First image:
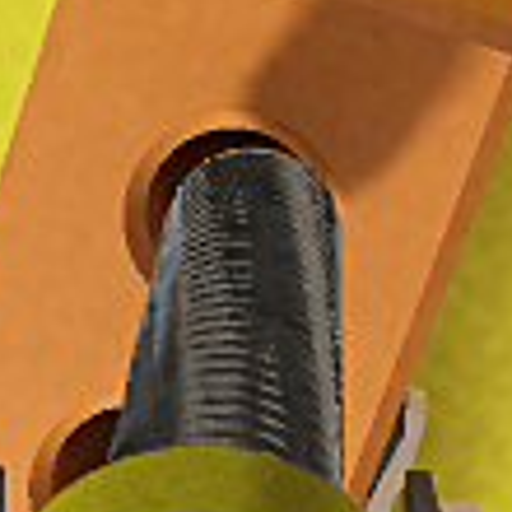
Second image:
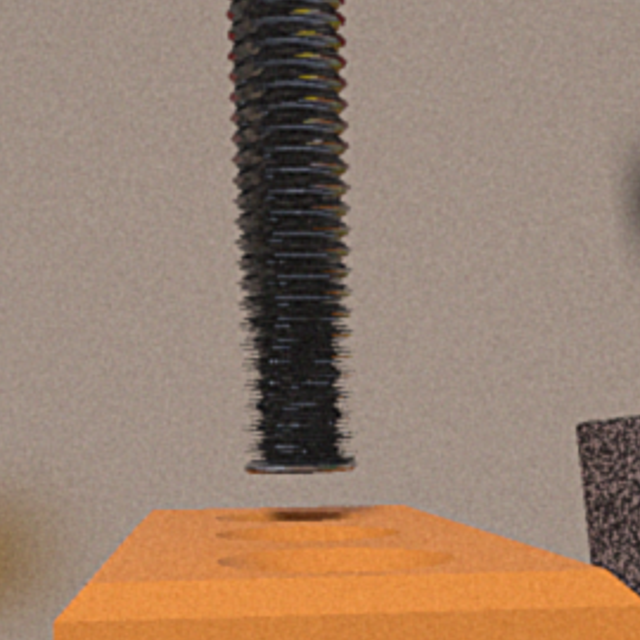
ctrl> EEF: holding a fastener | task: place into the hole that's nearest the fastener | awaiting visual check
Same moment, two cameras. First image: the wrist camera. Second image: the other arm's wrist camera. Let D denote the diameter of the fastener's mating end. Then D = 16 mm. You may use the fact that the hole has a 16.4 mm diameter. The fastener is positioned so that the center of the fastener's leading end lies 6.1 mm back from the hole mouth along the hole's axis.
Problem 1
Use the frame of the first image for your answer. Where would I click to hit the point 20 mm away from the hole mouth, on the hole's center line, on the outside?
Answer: (228, 281)
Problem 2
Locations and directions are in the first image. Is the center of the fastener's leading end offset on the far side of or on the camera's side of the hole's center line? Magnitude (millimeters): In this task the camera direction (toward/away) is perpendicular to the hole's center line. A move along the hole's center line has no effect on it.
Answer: Camera's side, 1 mm
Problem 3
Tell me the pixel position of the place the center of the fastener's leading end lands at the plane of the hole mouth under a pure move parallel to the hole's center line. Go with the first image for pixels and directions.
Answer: (254, 210)
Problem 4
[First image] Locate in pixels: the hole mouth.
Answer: (232, 218)
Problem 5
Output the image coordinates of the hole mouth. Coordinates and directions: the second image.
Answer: (290, 516)
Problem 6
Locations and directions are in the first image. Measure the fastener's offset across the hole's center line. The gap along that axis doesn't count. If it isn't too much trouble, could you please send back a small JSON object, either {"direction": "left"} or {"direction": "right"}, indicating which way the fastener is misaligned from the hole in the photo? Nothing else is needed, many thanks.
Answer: {"direction": "right"}
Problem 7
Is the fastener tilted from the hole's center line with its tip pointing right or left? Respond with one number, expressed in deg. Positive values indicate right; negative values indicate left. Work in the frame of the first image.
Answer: 1
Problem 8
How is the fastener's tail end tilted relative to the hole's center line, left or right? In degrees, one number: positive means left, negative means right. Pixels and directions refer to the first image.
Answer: 1
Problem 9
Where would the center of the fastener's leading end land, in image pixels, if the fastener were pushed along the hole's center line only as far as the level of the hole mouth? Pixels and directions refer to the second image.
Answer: (301, 515)
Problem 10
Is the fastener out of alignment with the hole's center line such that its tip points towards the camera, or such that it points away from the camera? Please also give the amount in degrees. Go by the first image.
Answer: Towards, 1 degree
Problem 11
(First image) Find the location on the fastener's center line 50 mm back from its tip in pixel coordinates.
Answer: (230, 436)
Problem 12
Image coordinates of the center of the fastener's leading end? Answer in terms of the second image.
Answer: (300, 470)
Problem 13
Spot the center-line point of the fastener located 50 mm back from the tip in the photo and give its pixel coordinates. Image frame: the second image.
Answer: (288, 95)
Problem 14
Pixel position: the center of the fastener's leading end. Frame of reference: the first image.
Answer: (253, 227)
